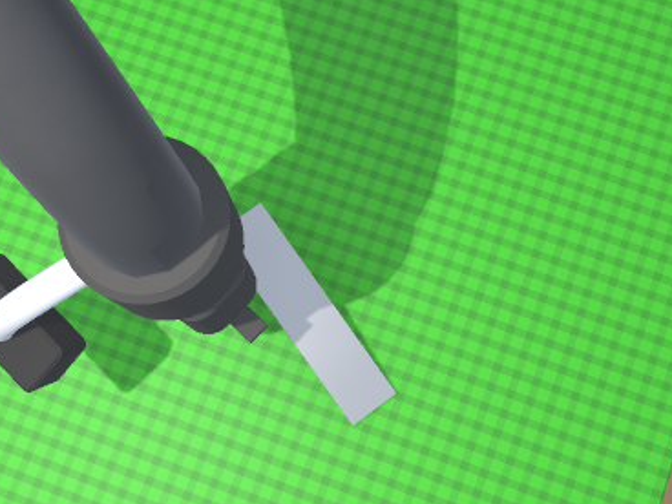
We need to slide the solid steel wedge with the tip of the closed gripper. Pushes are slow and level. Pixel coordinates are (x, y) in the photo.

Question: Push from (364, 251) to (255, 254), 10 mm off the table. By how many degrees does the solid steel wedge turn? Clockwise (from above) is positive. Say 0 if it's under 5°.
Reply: -22
